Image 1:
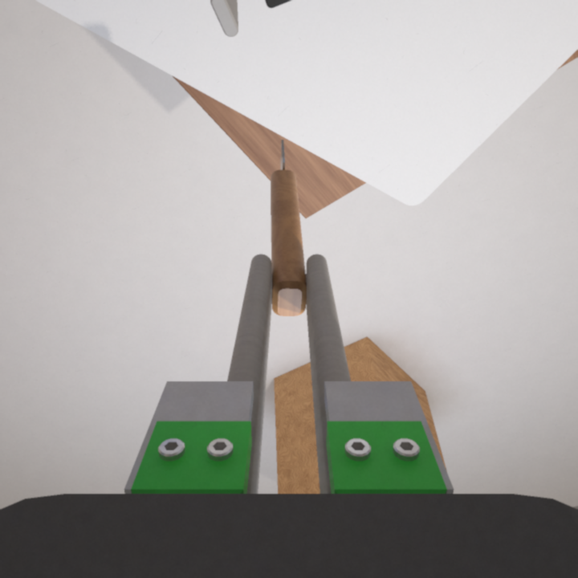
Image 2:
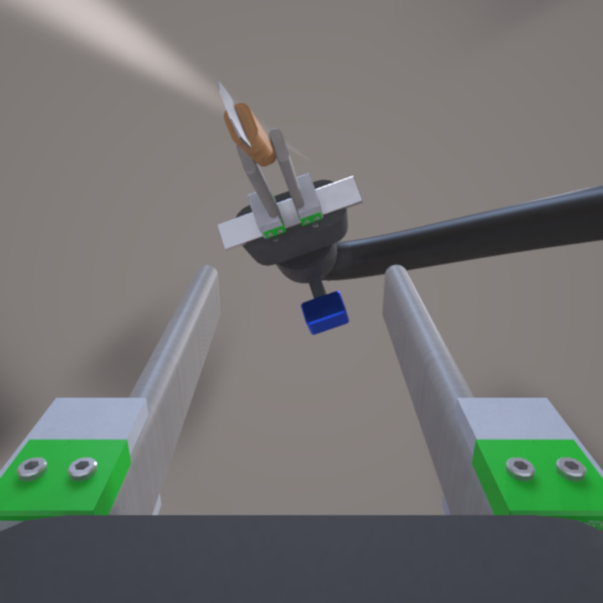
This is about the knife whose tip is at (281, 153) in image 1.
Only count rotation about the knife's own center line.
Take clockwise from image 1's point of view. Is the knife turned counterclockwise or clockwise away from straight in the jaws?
Clockwise

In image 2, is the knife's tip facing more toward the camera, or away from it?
Toward

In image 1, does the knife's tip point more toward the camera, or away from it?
Away
